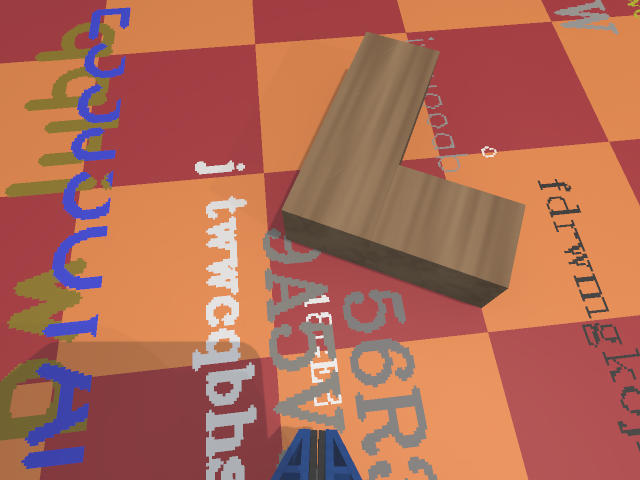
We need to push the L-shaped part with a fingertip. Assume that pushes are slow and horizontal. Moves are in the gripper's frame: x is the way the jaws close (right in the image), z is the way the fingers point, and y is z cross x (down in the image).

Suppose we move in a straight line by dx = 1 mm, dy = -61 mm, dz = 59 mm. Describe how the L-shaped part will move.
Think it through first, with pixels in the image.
The push goes from (317, 459) to (327, 146).
In the image, it goes mostly up.
The center of mass is at (388, 171). Projected to the push's height, it's at (389, 167).
The push's line passes left of the center of mass.
Pushing up, left of the center of mass, turns it clockwise.
Answer: It slides, and turns clockwise by about 35° (seen from above).

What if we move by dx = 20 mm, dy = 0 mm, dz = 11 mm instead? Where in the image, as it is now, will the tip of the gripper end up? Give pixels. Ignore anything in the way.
(399, 424)
